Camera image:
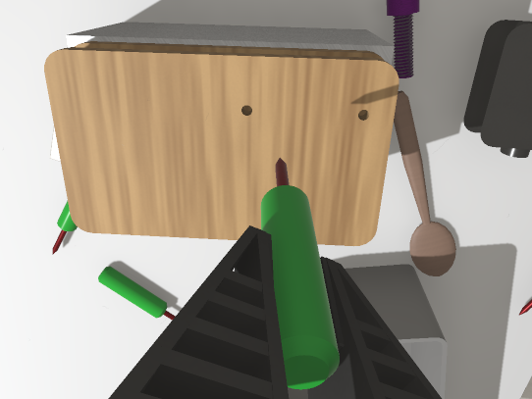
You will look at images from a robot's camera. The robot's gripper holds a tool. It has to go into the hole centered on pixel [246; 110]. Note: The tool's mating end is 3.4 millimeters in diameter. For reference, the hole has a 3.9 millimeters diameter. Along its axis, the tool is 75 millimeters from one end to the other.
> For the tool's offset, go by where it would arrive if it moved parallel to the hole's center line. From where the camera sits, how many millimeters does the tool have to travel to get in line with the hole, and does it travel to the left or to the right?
13.7 mm, to the left
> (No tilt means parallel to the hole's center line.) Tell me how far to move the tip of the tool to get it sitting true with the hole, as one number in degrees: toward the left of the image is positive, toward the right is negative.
-5°
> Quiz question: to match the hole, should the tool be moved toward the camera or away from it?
Toward it
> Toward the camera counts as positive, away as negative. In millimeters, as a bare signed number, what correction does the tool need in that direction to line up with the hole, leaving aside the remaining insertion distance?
5.1
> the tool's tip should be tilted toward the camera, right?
no
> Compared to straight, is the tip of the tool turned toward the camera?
Yes
